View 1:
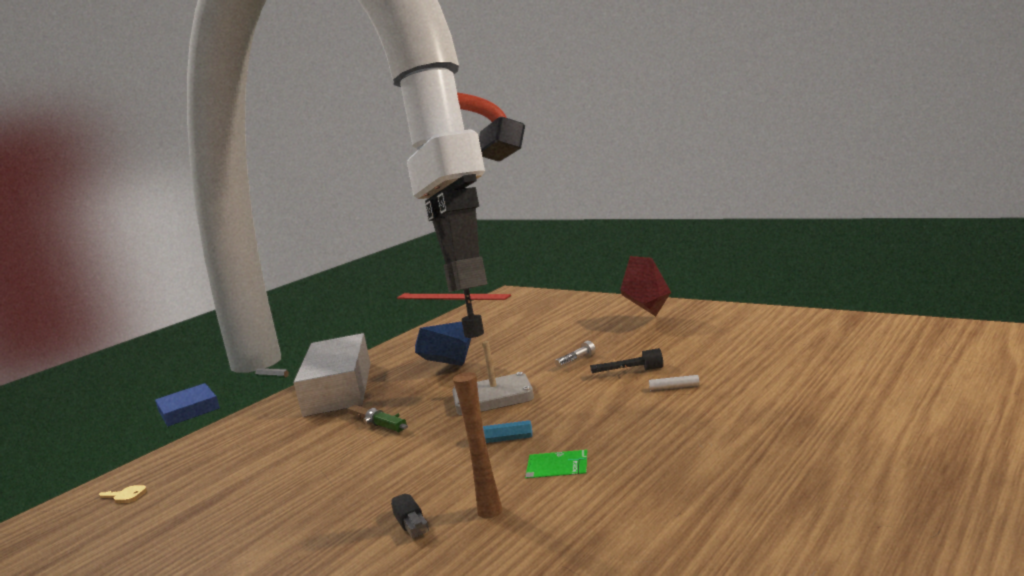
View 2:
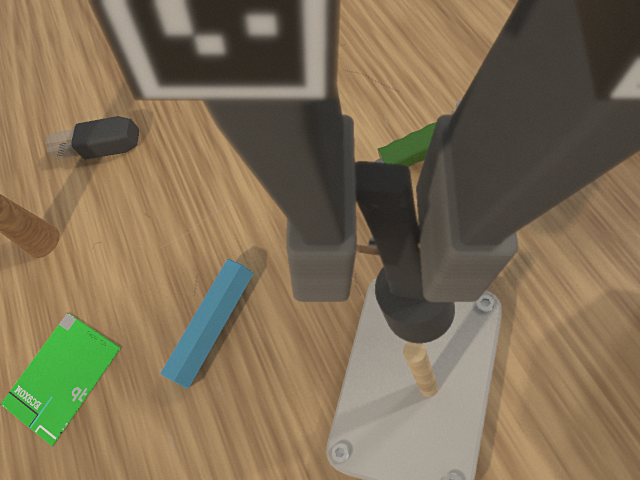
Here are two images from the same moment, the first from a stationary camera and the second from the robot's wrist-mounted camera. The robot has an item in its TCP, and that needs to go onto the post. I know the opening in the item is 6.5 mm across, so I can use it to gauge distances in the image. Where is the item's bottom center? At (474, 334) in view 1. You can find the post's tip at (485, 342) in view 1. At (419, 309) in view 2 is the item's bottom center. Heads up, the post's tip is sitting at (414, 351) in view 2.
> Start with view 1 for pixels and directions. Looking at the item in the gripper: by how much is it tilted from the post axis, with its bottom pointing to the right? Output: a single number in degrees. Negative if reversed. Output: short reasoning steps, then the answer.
Bottom at (474, 334)
30 mm back along its center line: (468, 302)
If it were straight, that would be at (468, 302)
The difference has a component of 0.0 px to the right
At about 1.15 px/mm, that's 0.0 / 1.15 = 0.0 mm
Its upper end leans asin(0.0 / 30) = 0° that way
Final answer: 0
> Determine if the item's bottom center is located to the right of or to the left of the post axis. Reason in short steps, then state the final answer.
Bottom at (474, 334), post at (485, 342)
Gap along the axis ≈ 9.0 mm
Pushed straight on, it lands at (476, 343)
Its miss has a component of 9.6 px to the left
Scale that way ≈ 1.13 px/mm
Offset = 9.6 / 1.13 = 8.5 mm
Final answer: left
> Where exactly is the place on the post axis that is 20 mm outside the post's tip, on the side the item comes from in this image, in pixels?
(481, 320)
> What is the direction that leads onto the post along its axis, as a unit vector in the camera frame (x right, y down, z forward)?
[0.16, 0.95, 0.27]
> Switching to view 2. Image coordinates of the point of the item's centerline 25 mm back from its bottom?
(407, 271)
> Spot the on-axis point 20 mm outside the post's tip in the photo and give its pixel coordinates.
(404, 327)
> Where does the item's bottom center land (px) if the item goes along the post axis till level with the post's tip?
(423, 321)
